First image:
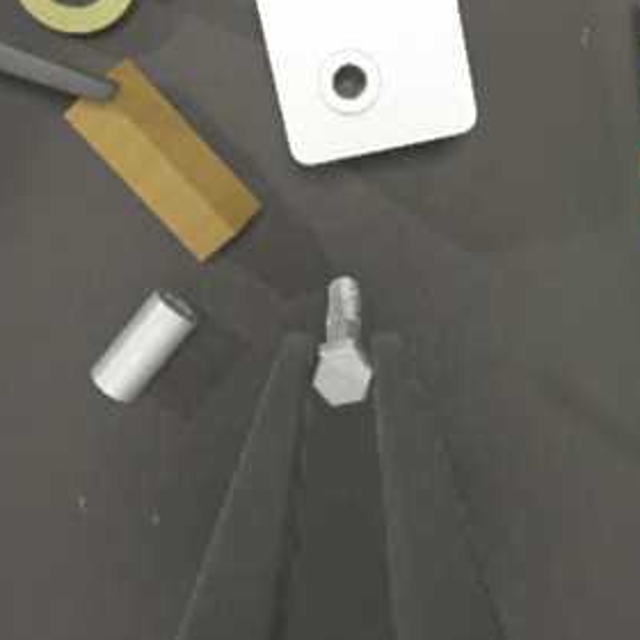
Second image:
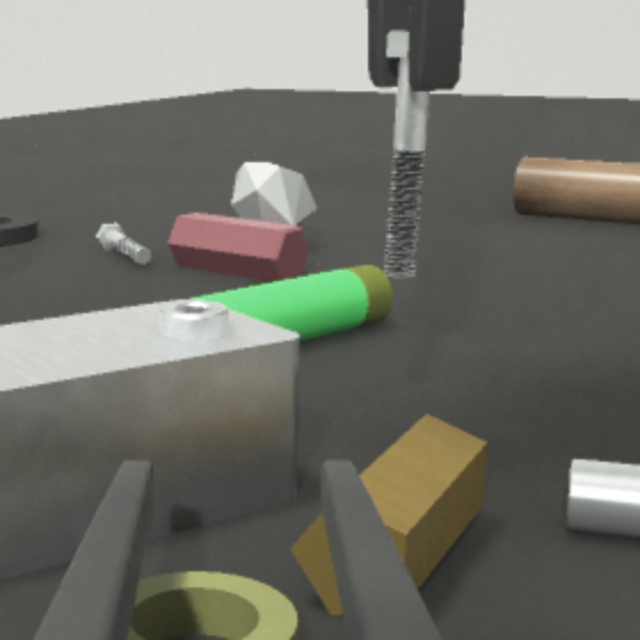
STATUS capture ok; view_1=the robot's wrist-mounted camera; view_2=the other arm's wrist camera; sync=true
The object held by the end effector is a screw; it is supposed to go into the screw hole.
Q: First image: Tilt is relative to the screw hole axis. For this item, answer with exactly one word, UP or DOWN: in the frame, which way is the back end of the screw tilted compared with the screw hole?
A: DOWN

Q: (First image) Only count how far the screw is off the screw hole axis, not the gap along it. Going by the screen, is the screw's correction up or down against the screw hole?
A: The correction is up on the screen.

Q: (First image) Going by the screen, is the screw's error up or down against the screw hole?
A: The error is down on the screen.

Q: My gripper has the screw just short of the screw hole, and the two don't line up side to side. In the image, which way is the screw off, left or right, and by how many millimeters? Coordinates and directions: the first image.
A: Left, 1.0 mm
